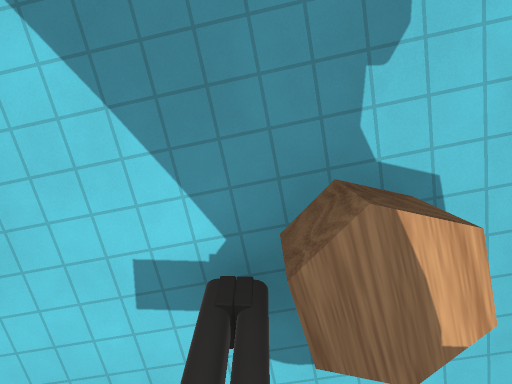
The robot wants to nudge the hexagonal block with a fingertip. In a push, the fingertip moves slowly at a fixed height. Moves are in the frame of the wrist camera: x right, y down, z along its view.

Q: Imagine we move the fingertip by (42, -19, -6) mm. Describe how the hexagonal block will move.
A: It slides, and turns clockwise by about 5° (seen from above).
